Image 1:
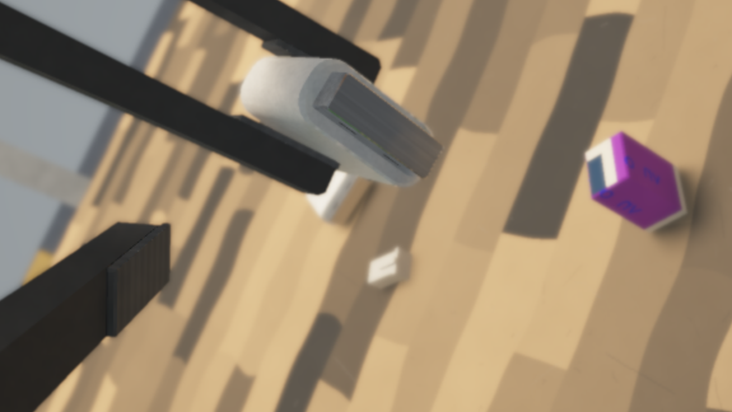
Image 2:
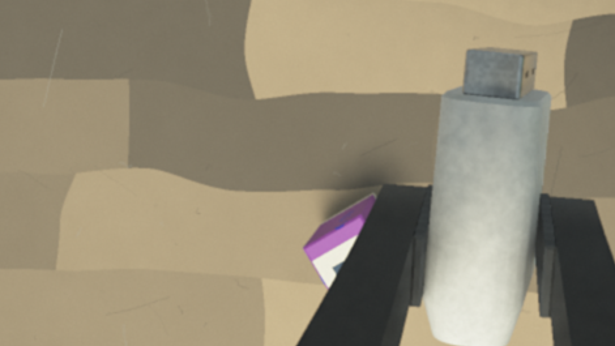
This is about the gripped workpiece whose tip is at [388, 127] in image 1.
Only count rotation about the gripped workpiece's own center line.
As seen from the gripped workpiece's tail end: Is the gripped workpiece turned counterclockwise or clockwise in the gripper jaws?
counterclockwise
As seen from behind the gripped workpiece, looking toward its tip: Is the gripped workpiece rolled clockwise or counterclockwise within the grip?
counterclockwise
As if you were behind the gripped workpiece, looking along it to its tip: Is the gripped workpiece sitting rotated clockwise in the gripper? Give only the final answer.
no
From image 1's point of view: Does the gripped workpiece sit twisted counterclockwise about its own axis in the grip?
no
